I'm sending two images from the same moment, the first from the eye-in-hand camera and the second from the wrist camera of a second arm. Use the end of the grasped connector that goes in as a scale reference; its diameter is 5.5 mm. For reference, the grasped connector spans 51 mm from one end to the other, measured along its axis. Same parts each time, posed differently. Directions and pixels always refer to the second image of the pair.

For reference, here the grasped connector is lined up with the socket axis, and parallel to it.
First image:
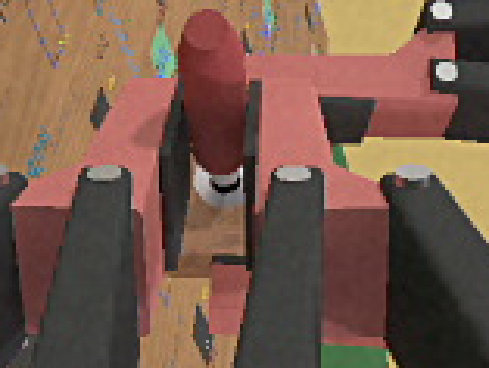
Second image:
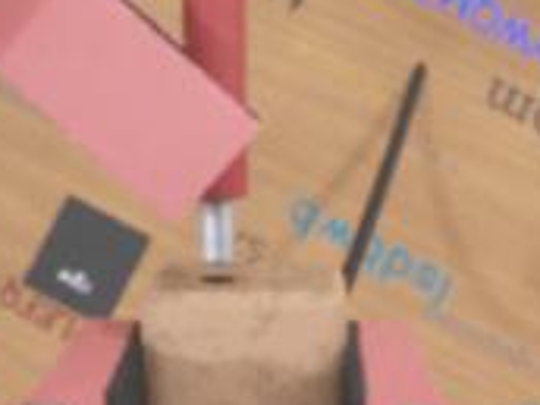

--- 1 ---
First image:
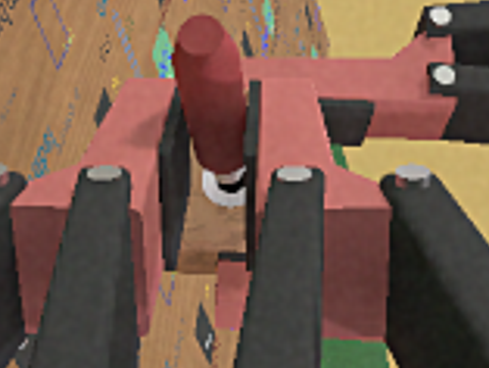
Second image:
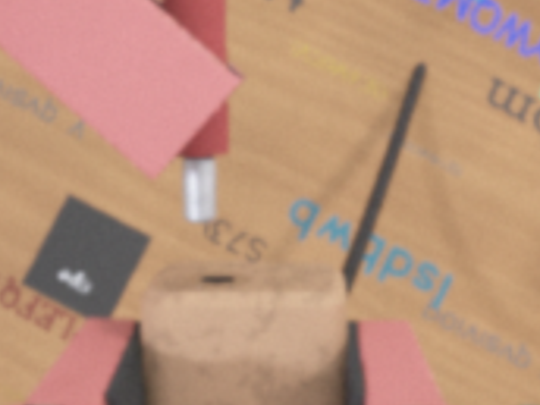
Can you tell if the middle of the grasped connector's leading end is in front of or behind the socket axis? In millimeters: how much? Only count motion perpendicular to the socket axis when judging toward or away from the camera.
Behind, 0.3 mm
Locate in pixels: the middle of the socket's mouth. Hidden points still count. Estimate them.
(217, 279)

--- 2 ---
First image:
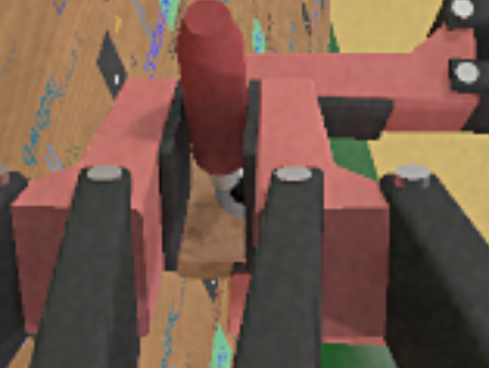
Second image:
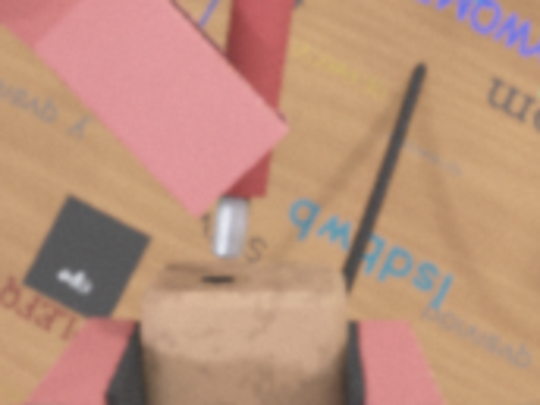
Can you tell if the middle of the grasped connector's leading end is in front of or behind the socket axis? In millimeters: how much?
Behind, 3.8 mm
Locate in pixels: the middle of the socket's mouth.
(217, 279)

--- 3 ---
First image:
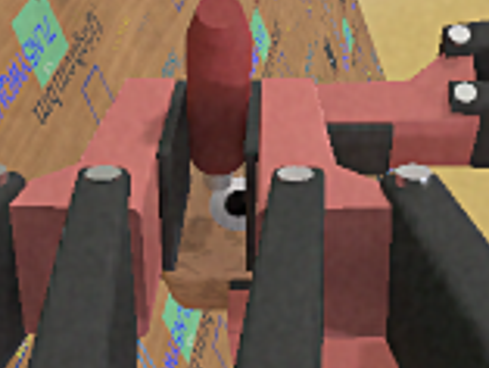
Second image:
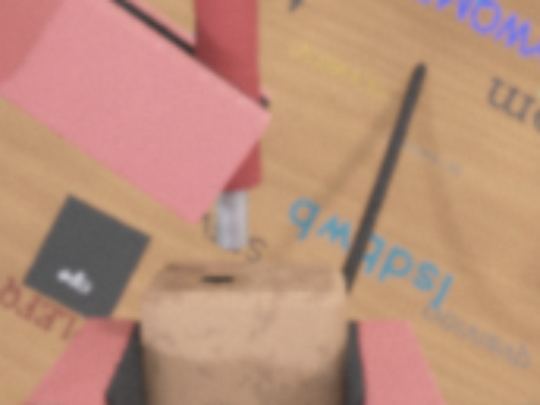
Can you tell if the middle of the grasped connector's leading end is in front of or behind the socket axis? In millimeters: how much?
Behind, 3.4 mm
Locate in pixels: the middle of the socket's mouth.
(217, 279)
